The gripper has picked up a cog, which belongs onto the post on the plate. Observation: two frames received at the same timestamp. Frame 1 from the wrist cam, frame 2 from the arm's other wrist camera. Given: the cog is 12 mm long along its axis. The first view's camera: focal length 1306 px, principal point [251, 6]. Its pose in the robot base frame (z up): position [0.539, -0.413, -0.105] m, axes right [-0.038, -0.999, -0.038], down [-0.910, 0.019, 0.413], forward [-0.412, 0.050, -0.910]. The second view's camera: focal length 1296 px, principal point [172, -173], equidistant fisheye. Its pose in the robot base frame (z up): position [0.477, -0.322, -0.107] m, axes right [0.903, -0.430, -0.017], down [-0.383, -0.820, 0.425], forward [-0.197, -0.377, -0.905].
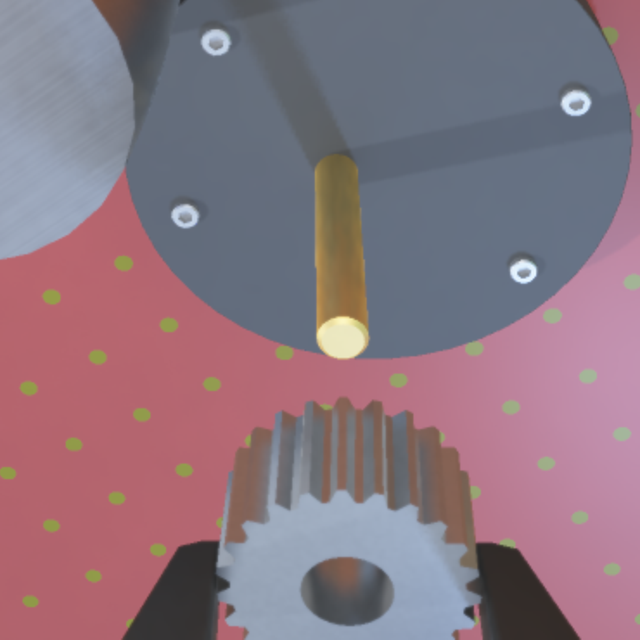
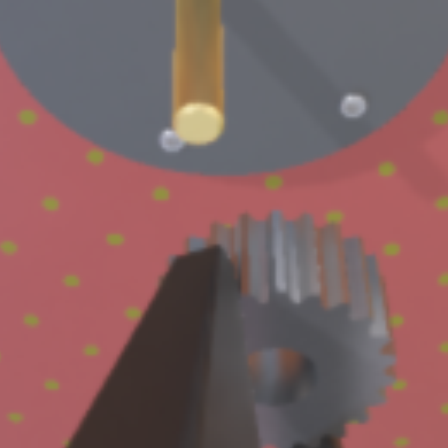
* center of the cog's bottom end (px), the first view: [348, 493]
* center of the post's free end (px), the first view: [343, 341]
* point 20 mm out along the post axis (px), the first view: [347, 458]
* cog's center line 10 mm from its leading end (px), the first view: [347, 575]
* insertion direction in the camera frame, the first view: [0.04, -0.41, 0.91]
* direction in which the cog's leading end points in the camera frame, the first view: [0.07, -0.40, 0.91]
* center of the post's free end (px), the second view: [198, 127]
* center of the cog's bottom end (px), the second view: [270, 295]
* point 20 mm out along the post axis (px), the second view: [198, 234]
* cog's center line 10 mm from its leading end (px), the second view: [274, 364]
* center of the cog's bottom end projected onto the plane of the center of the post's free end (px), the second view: [258, 103]
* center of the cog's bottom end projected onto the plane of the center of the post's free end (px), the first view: [340, 285]

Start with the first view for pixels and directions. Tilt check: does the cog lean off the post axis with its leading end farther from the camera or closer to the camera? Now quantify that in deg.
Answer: farther, 1°

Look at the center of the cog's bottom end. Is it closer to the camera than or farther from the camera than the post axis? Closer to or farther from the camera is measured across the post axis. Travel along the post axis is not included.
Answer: closer

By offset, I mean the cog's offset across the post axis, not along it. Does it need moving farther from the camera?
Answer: Yes.

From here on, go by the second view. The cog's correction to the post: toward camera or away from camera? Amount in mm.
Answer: Away from camera, 4 mm.

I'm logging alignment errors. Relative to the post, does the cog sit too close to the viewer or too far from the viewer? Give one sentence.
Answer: It sits too close to the viewer.
